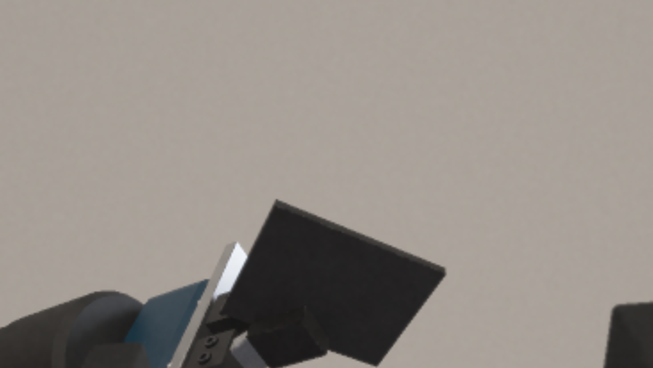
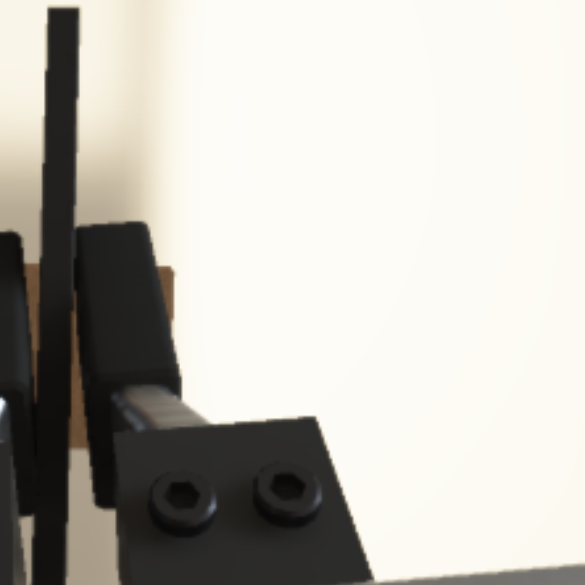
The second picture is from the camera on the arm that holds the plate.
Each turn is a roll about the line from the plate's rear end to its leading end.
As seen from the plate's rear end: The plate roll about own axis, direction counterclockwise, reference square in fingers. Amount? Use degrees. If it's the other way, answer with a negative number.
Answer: -6
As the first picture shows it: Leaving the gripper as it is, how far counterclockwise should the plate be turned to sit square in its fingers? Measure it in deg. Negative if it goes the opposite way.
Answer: -6
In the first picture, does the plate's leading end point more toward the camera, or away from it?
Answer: toward
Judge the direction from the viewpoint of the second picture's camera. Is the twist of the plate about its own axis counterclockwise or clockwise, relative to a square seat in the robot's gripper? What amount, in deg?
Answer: clockwise, 6°
